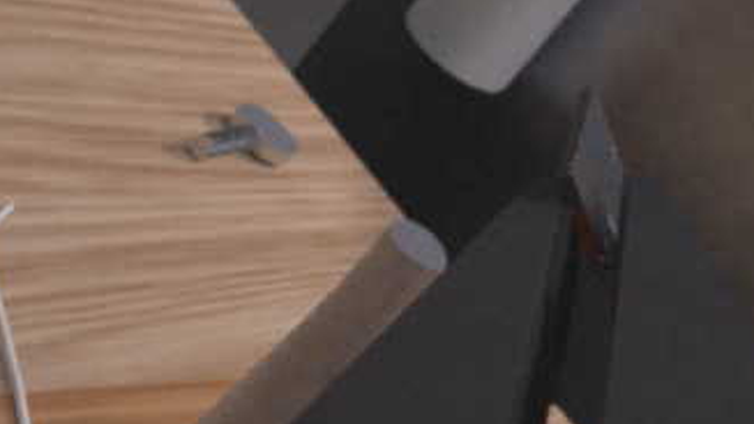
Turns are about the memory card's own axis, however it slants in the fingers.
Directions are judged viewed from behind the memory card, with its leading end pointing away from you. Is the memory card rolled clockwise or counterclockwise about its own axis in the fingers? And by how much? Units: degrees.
counterclockwise, 18°

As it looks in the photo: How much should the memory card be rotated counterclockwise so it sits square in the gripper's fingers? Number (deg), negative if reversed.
-18

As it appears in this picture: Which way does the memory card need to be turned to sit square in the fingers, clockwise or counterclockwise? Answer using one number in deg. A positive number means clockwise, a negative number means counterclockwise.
18

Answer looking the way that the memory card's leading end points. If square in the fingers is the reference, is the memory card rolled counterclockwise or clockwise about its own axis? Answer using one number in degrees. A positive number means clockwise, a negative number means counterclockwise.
-18
